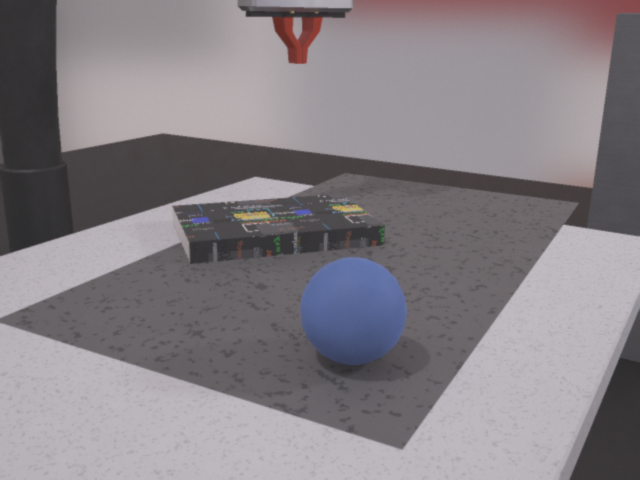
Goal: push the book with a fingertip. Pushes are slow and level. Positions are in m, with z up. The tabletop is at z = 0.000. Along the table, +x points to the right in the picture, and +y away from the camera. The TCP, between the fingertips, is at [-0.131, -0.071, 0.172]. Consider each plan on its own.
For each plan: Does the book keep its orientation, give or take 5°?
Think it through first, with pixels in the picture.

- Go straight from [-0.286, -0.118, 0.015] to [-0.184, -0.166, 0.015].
Center of mass: [274, 224]
Path: [162, 204] to [246, 216]
The line of the push goes through the center of mass.
The fingertip meets that side 47° from head-on, so it slides along it, and the force ends up right of the center of mass.
That turns it counterclockwise.
Answer: No.

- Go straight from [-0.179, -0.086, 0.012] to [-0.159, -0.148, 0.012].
Center of mass: [274, 224]
Path: [256, 200] to [269, 215]
Looking along the push, its line passes 0.004 m left of the center of mass.
That leaves almost no lever to turn it.
Answer: Yes.

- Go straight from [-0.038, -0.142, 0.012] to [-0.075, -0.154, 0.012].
Center of mass: [274, 224]
Path: [377, 214] to [345, 217]
Looking along the push, its line passes 0.001 m right of the center of mass.
That leaves almost no lever to turn it.
Answer: Yes.

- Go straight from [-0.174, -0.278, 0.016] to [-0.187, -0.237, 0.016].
Center of mass: [274, 224]
Path: [244, 248] to [235, 235]
Looking along the push, its line passes 0.051 m left of the center of mass.
Pushing on the left turns it clockwise.
Answer: No.

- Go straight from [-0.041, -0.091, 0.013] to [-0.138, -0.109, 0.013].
Center of mass: [274, 224]
Path: [371, 202] to [289, 205]
Looking along the push, its line passes 0.068 m right of the center of mass.
Pushing on the right turns it counterclockwise.
Answer: No.

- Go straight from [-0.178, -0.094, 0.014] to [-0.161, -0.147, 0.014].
Center of mass: [274, 224]
Path: [257, 200] to [268, 213]
Looking along the push, its line passes 0.003 m left of the center of mass.
That leaves almost no lever to turn it.
Answer: Yes.

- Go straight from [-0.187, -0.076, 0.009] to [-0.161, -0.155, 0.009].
Center of mass: [274, 224]
Path: [251, 200] to [268, 219]
The line of the push goes through the center of mass.
That leaves almost no lever to turn it.
Answer: Yes.
